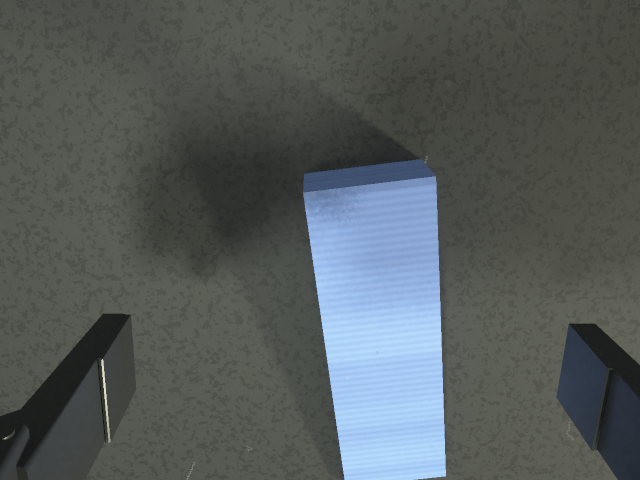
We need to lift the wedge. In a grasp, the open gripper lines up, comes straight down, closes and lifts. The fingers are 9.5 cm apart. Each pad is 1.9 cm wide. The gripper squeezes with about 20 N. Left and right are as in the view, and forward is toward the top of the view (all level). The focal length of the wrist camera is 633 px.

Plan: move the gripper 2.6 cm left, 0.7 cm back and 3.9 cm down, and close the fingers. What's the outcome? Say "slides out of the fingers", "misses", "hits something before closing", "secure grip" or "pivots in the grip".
hits something before closing

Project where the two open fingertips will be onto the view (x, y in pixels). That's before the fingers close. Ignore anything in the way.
(81, 307) and (417, 314)

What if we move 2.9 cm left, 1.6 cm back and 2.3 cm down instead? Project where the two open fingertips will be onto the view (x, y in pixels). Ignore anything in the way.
(50, 367) and (412, 374)

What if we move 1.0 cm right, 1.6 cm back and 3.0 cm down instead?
(206, 350) and (552, 356)

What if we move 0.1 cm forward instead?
(132, 349) and (563, 357)

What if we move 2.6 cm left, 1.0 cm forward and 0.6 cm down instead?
(18, 299) and (443, 308)
